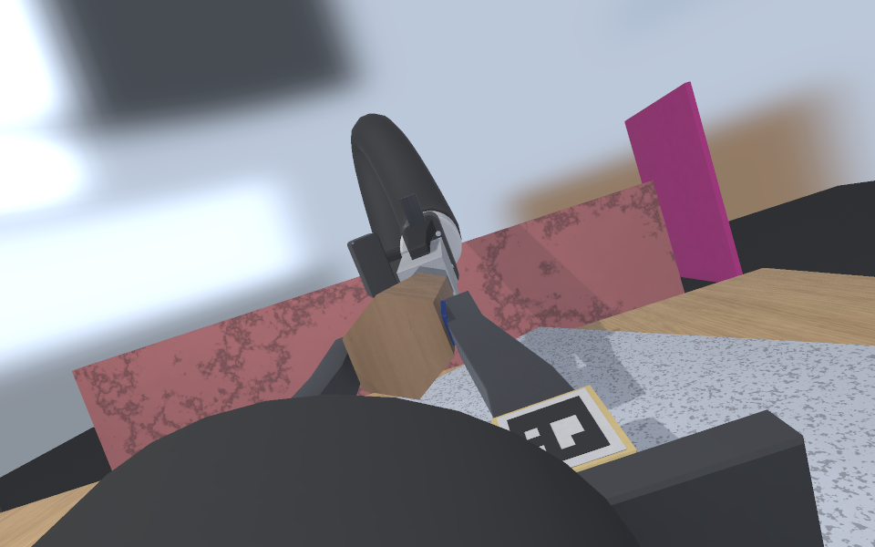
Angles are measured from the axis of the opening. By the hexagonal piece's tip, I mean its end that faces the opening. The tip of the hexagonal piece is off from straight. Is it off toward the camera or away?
away
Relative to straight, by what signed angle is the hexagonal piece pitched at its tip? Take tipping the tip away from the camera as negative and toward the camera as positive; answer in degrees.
-11°
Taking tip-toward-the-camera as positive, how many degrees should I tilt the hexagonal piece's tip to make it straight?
11 degrees
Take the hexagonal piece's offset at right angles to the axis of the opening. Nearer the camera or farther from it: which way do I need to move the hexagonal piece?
Farther from it.
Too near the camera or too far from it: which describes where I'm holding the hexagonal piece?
Too near the camera.
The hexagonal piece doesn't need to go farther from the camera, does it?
Yes, it does.
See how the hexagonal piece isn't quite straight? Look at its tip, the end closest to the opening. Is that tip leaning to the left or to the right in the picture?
Right
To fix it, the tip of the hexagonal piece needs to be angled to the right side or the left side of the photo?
It needs to be angled to the left side.
